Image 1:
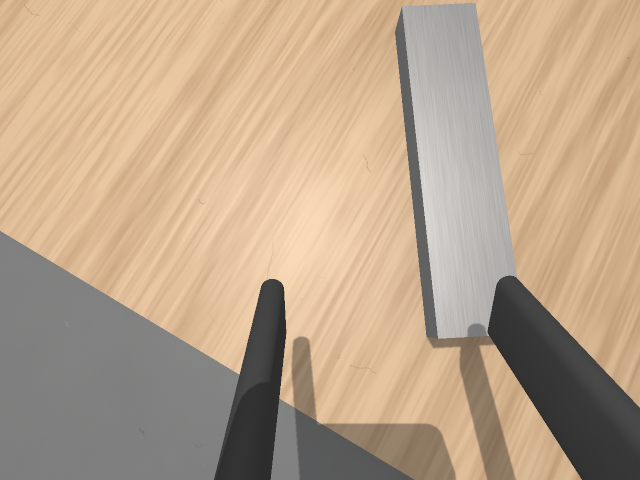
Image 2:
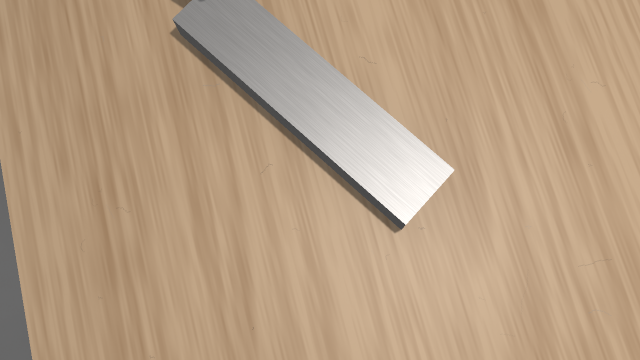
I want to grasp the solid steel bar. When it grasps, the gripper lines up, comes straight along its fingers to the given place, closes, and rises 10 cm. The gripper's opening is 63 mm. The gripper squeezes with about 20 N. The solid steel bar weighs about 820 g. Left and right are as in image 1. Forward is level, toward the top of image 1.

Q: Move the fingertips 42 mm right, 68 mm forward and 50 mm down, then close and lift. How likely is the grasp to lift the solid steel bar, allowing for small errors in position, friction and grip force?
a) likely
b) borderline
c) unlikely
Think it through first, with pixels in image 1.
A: Open fingertips: (388, 164) and (523, 163)
Their height above the table: 13 mm
Way in: clear.
The fingers overlap it by 14 mm from their tips.
Width at the pads: 36 mm
Once gripped, the pads press on it head-on.
Weight: about 820 g
Center of mass: (451, 163)
The pads can hold that.
Answer: a
